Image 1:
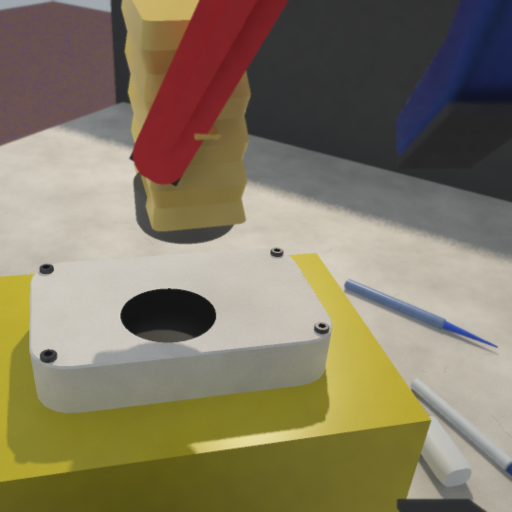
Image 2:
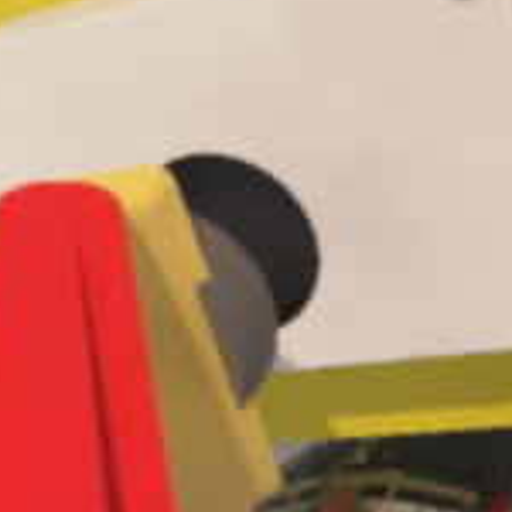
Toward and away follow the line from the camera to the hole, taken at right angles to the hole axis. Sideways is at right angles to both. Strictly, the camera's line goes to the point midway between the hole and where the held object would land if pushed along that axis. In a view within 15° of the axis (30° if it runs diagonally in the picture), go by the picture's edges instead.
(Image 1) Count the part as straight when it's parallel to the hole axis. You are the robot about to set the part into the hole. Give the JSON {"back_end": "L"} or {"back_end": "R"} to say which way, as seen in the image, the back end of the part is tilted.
{"back_end": "L"}
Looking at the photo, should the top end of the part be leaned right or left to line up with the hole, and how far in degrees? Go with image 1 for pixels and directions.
Right, 2°
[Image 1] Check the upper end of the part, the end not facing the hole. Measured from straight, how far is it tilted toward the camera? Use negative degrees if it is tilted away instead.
2°
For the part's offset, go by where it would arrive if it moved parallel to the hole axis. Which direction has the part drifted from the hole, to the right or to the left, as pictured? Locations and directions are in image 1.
It has drifted to the right.
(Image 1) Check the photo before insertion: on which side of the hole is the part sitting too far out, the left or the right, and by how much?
The right, 6 mm
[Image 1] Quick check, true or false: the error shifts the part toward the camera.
False
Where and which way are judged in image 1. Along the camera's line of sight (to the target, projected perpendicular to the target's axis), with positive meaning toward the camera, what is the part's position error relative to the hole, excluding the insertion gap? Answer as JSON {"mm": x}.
{"mm": -6}
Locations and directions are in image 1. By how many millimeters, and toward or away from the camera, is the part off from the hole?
6 mm away from the camera.
